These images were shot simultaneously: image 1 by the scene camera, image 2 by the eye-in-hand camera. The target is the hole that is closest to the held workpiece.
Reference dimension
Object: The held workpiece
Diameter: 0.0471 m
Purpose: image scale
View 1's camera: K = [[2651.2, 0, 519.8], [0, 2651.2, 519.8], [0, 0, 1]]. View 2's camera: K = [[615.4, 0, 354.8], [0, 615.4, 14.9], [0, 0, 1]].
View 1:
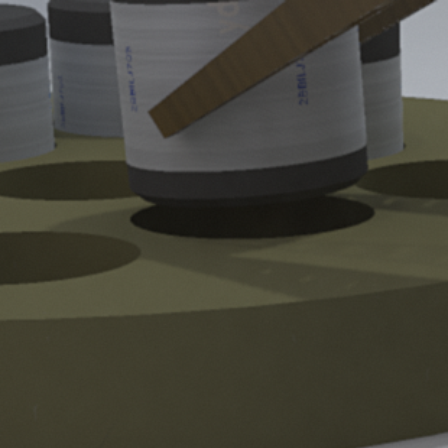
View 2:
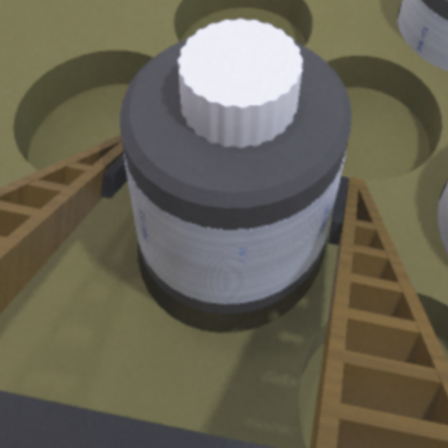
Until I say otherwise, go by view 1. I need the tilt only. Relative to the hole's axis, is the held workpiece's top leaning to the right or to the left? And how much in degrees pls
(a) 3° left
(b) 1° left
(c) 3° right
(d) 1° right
a

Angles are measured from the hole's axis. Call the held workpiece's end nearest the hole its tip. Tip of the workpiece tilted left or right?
Right

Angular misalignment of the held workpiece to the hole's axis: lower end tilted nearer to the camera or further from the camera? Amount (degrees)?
Nearer, 1°
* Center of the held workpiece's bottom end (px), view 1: (250, 187)
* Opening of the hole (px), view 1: (253, 215)
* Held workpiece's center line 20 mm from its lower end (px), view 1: (240, 85)
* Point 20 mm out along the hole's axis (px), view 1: (248, 113)
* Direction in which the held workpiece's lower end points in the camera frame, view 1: [0.06, 0.96, 0.29]
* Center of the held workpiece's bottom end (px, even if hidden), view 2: (235, 223)
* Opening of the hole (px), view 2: (234, 234)
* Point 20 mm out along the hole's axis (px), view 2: (234, 195)
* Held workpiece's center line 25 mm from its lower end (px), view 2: (237, 166)
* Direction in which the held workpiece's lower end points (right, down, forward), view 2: [-0.15, 0.75, 0.65]
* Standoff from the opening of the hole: 5.5 mm
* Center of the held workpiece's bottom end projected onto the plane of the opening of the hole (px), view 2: (235, 233)
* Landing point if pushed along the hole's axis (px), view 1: (251, 214)
